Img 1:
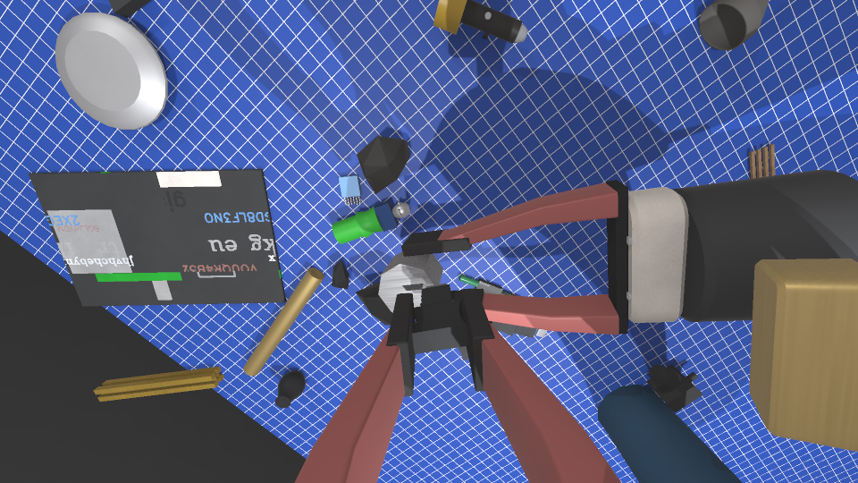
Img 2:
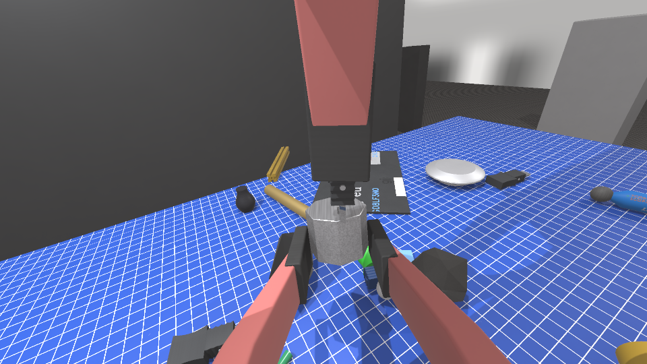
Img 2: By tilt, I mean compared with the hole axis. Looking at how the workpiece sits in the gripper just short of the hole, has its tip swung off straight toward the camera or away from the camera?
Its tip has swung 12° away from the camera.
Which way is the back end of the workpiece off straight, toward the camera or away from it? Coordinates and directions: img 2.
Toward the camera, by 12°.
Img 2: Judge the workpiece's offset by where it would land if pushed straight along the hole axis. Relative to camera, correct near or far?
Far
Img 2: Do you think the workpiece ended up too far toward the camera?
Yes
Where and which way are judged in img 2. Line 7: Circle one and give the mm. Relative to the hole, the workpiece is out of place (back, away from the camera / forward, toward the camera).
Forward, toward the camera, 15.7 mm
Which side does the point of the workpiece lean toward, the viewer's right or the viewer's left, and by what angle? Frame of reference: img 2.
The viewer's left, 3°
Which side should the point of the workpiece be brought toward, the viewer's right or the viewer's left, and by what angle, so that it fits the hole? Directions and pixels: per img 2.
The viewer's right, 3°
